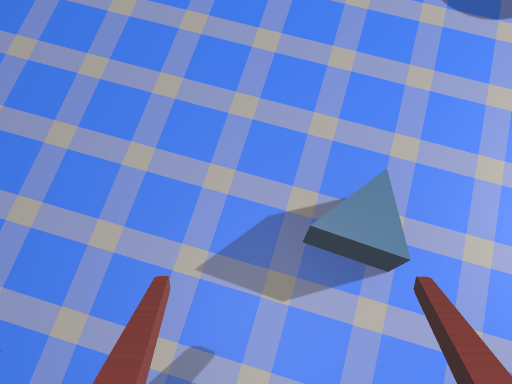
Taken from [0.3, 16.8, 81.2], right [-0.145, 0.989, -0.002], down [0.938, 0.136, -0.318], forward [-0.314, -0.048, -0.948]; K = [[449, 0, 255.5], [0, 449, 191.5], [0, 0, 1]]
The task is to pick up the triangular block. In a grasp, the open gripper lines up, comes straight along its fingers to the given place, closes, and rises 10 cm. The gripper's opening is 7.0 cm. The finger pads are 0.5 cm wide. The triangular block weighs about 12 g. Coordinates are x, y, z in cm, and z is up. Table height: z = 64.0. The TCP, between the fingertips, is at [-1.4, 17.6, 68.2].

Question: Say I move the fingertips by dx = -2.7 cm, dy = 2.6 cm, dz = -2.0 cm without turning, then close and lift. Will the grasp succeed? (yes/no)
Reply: yes

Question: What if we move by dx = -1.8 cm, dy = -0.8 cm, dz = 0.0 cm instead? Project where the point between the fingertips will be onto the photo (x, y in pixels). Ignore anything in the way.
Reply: [271, 219]

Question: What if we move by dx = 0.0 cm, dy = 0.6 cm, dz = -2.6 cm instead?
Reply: [304, 294]

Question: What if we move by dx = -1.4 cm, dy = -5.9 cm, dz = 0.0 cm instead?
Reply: [102, 207]

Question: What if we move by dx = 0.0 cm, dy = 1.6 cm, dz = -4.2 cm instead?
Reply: [326, 302]
